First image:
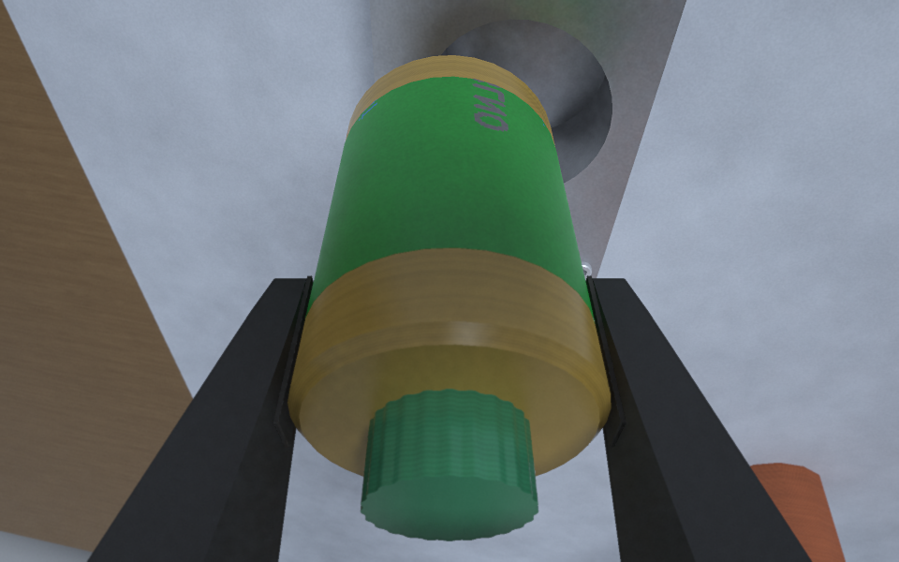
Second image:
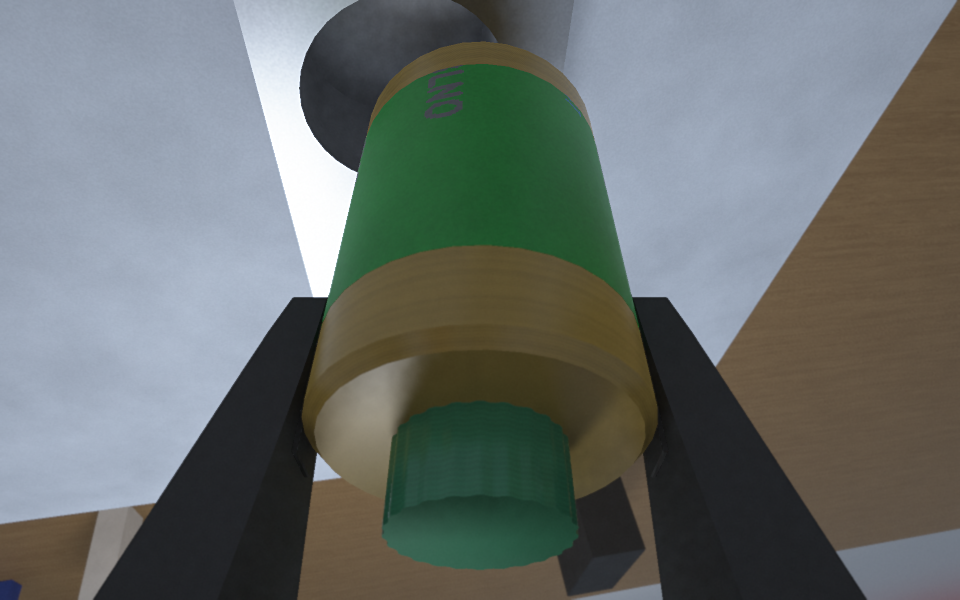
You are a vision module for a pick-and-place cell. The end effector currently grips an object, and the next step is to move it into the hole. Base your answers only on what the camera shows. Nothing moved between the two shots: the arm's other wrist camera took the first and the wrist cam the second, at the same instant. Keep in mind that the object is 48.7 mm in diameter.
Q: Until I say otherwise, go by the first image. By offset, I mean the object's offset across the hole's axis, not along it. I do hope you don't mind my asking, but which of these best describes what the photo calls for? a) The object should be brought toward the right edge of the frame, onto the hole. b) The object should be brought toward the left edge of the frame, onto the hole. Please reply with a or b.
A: a
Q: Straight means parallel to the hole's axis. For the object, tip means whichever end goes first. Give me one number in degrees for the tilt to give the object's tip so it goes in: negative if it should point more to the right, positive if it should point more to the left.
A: -11°
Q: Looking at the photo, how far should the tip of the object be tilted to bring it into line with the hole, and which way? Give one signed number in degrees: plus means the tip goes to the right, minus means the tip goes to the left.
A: 11°
